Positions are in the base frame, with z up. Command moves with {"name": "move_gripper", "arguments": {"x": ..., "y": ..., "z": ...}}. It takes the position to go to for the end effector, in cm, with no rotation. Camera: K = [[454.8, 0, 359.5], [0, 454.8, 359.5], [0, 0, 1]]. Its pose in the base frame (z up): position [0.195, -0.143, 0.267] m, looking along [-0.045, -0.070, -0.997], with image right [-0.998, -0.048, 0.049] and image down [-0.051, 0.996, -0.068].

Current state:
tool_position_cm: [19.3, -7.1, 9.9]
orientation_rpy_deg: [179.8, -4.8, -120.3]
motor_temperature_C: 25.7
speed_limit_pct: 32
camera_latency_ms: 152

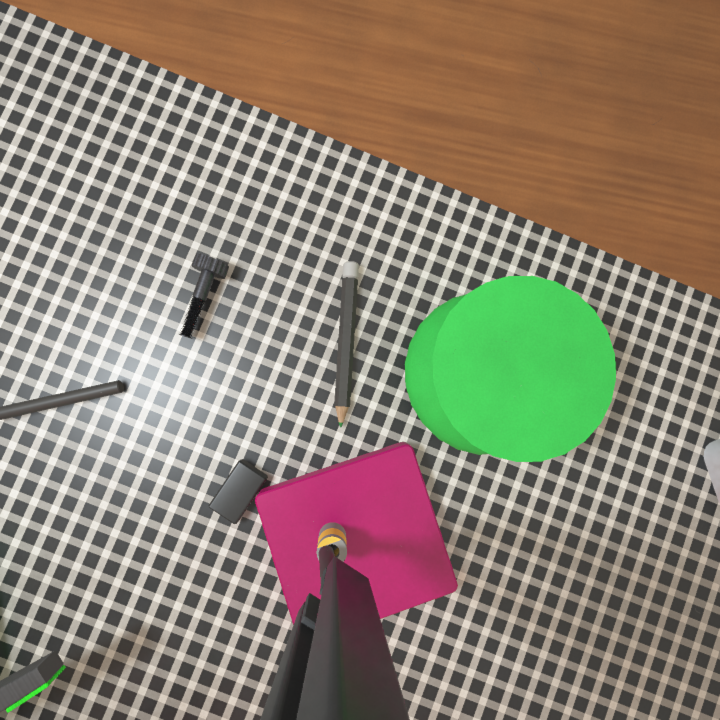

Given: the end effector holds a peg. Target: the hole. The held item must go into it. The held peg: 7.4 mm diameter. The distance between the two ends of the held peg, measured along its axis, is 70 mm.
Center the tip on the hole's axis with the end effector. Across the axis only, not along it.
{"name": "move_gripper", "arguments": {"x": 19.0, "y": -7.1, "z": 9.9}}
